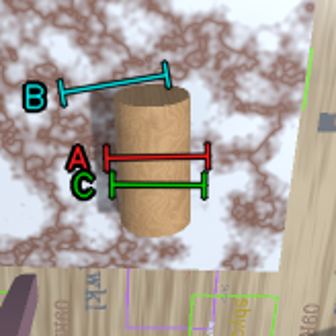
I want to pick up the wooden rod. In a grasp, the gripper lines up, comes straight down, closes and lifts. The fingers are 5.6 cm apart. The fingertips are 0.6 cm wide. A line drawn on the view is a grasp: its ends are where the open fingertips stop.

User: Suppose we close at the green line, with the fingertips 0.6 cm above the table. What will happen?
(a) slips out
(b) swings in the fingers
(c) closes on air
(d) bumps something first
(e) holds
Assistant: e
